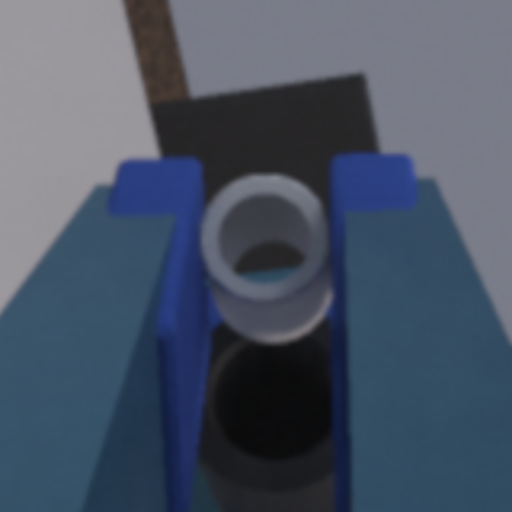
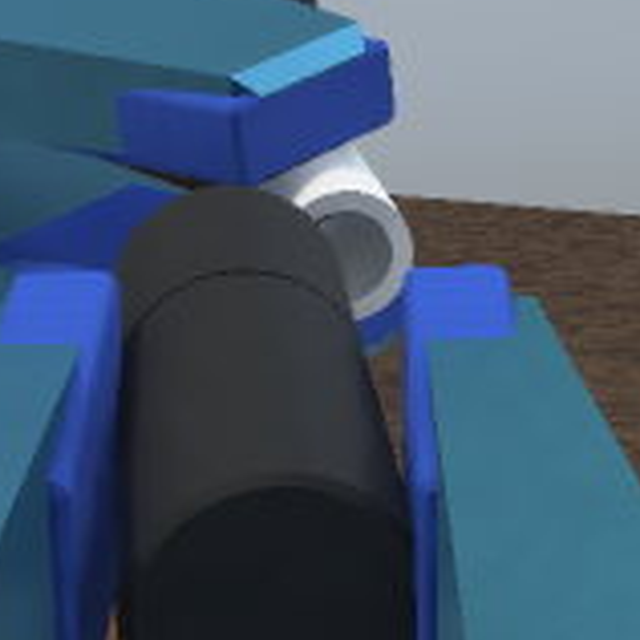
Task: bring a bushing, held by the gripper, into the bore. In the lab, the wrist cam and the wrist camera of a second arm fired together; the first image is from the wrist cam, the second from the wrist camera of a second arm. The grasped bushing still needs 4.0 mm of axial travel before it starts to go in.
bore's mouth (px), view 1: [276, 396]
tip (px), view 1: [272, 282]
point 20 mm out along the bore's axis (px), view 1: [258, 322]
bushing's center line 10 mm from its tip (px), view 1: [267, 254]
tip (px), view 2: [344, 257]
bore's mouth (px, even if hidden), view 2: [227, 295]
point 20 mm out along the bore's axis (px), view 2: [211, 198]
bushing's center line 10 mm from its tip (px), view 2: [315, 208]
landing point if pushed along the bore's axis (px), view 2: [350, 277]
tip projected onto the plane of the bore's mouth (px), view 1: [275, 298]

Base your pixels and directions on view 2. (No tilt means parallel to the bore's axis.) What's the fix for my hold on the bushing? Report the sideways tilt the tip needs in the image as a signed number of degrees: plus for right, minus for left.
-6°

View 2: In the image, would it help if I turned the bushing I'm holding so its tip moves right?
No

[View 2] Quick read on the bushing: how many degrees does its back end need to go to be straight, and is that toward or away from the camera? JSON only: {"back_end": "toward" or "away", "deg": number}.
{"back_end": "away", "deg": 2}

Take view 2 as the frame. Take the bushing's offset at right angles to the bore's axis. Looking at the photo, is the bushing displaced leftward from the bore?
No

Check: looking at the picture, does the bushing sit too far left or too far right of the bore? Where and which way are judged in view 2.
Too far right

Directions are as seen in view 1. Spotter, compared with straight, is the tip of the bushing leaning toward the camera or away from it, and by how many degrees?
Away from the camera, 6°
